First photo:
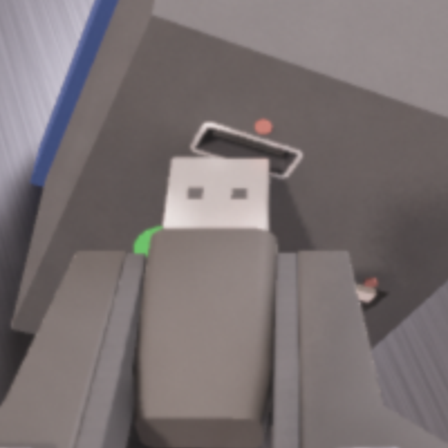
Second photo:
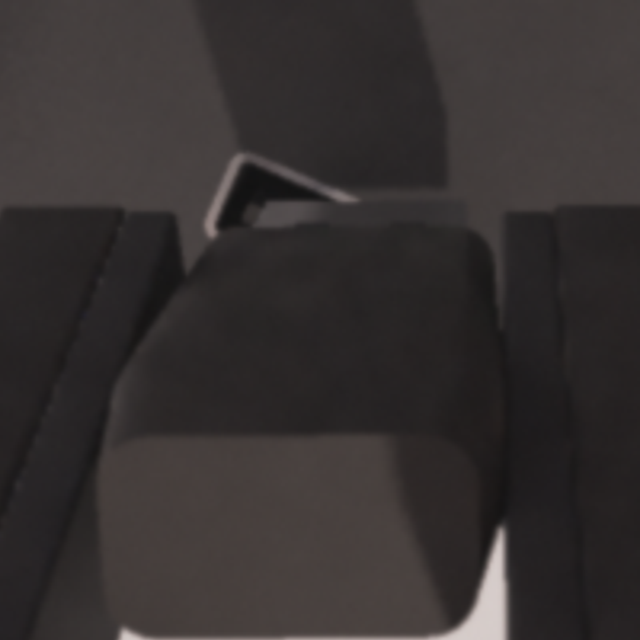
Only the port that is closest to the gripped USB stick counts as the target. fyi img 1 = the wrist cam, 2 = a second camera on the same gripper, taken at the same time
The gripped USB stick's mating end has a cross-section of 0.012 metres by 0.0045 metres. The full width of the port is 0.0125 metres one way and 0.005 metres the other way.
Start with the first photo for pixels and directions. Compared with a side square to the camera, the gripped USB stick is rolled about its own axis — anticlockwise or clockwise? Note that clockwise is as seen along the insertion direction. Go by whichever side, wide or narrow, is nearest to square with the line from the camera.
anticlockwise

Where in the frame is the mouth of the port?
(246, 151)

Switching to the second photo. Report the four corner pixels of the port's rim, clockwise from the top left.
(242, 157), (430, 239), (397, 309), (211, 229)

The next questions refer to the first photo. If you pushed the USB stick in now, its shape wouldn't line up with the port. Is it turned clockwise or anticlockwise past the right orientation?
It's turned anticlockwise past it.

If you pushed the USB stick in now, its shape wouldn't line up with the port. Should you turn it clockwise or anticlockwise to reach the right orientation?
Turn it clockwise.

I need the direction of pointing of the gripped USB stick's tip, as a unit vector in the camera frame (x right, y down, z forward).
[0.01, -0.78, 0.63]

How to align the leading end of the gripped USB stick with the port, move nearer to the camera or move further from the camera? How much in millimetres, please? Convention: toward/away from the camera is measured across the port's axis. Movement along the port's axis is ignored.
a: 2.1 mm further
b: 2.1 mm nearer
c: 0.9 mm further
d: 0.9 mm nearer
d

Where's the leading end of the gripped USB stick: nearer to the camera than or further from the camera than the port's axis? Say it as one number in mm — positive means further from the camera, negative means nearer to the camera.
0.9

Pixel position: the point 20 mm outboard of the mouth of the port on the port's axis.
(238, 285)

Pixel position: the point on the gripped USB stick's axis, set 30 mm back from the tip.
(203, 389)

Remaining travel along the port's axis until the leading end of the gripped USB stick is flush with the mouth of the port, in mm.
2.4 mm

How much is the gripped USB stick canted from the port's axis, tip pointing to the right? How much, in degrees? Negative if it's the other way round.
0

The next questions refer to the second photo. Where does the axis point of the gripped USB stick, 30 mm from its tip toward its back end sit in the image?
(307, 471)

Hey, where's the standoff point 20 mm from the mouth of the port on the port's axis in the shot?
(273, 359)

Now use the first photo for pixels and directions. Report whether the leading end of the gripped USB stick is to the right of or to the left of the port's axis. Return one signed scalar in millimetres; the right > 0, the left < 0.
-3.0

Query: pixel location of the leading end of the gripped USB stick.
(221, 168)

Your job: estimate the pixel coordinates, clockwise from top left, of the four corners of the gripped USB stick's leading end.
(171, 156), (268, 157), (269, 180), (175, 179)

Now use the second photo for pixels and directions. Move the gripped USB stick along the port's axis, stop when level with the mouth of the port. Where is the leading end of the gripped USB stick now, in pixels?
(371, 224)

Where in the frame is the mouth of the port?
(320, 234)

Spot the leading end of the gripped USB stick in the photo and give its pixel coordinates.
(368, 236)

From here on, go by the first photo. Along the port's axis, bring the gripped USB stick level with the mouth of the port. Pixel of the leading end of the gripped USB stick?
(222, 154)
